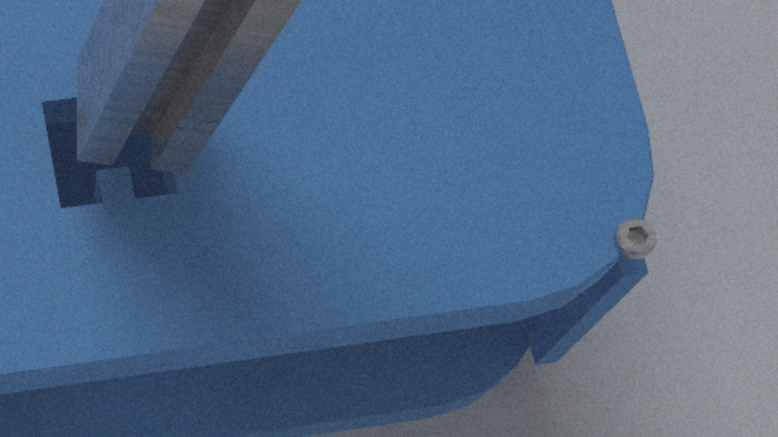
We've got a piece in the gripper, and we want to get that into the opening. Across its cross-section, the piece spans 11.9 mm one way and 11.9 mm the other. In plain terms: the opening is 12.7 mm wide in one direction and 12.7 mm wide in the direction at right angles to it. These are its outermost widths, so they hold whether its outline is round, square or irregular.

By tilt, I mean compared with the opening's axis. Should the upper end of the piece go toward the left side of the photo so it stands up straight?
Yes

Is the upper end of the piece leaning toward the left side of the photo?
No

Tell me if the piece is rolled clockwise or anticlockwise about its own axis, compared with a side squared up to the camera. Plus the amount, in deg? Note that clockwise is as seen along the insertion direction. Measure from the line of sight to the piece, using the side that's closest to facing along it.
26° anticlockwise

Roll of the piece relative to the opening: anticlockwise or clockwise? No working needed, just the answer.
Clockwise

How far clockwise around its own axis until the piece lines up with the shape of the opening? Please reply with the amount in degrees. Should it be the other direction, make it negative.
-10

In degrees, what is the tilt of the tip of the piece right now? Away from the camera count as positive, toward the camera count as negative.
-3°

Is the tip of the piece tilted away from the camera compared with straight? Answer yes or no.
no

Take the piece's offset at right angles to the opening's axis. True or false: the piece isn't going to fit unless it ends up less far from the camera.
True
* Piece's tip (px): (131, 116)
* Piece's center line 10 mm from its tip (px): (158, 68)
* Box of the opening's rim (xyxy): [43, 90, 175, 205]
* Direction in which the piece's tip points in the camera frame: [-0.24, 0.28, 0.93]
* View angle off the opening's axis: 27°
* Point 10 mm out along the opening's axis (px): (116, 102)
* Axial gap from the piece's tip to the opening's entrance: 5 mm
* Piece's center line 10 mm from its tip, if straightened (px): (141, 68)
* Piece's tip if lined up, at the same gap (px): (112, 127)
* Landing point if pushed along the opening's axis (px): (127, 136)
